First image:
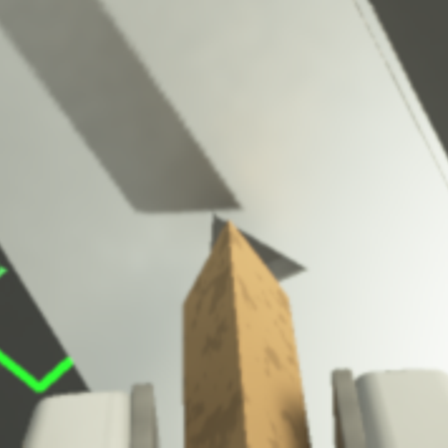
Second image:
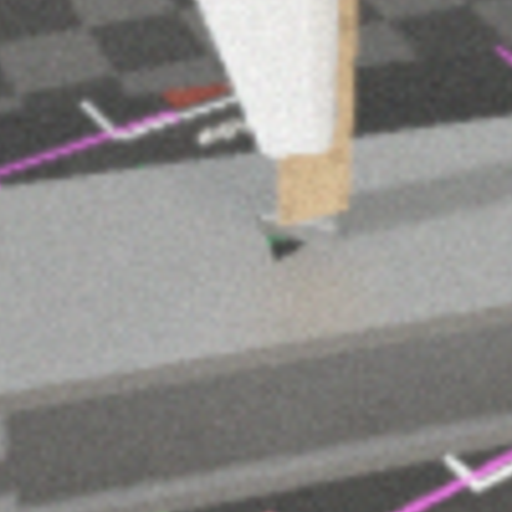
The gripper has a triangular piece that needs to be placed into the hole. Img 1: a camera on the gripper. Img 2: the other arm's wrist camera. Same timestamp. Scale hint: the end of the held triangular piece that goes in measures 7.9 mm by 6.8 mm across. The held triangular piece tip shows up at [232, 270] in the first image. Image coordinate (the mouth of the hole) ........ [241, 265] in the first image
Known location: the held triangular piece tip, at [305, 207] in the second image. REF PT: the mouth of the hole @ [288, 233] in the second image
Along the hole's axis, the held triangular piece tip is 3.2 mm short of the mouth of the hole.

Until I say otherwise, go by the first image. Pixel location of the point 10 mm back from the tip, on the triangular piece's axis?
[240, 362]
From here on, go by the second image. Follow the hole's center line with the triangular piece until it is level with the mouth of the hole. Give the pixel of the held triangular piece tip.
[305, 232]
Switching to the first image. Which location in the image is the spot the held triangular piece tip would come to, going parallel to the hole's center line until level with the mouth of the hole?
[231, 245]
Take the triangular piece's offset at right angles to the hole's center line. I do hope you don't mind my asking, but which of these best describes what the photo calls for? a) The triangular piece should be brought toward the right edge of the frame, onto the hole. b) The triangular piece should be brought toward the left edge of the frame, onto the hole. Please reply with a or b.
a
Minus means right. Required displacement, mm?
-0.6 mm
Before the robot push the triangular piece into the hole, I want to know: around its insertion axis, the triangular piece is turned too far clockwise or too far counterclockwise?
Too far clockwise
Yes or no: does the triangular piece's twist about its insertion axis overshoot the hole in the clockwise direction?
Yes
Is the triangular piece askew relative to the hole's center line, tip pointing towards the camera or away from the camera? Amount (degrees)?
1° away
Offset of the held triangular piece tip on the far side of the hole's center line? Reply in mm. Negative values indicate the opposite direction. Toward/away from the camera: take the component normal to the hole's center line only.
-1.8
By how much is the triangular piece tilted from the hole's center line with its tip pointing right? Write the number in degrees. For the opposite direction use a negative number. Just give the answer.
-1
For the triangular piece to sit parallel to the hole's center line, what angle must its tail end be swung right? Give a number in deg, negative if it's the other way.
-1
